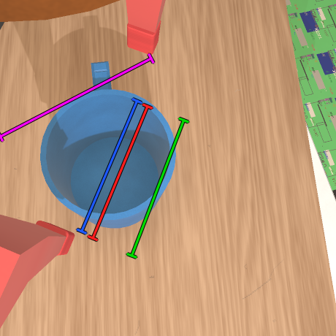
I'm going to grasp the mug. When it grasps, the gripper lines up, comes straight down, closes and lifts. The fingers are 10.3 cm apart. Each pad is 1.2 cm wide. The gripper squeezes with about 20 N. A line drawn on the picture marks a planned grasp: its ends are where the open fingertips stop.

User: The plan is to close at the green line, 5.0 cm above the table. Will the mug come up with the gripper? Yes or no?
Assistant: No
